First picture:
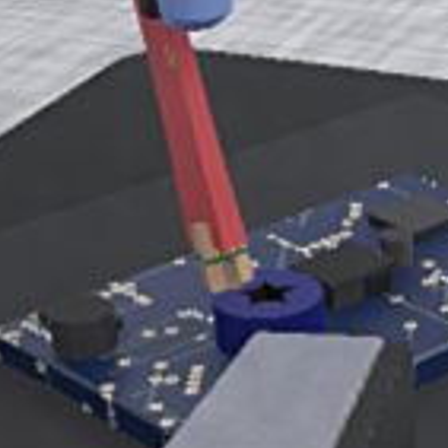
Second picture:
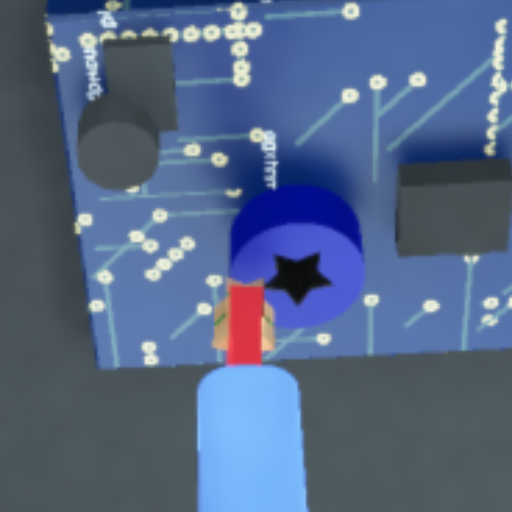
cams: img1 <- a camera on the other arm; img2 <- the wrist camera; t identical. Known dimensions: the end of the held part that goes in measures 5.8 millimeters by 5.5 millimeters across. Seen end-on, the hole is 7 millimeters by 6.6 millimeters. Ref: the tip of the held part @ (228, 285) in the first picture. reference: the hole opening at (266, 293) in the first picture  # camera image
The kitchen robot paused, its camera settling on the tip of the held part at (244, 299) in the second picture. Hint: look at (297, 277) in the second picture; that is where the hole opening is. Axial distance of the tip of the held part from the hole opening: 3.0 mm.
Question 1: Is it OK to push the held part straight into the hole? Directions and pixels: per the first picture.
Not yet. Swing the held part's rear end 8° right and 10° to the near side, pivoting on its leading end. Roll it 5° counterclockwise, as seen from its rear end. Move the held part 4.3 mm right and 3.1 mm to the far side. Then guide it straight in.

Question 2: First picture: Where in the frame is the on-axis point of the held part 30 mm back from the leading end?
(164, 32)

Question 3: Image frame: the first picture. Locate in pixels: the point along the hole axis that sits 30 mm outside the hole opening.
(246, 54)

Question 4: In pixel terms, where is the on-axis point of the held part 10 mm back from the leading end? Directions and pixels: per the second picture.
(244, 349)

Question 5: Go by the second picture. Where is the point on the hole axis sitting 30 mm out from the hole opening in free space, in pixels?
(313, 501)

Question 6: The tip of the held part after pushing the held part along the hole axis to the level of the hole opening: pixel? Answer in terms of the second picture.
(243, 279)

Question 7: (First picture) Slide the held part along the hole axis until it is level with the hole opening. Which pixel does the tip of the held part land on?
(231, 307)
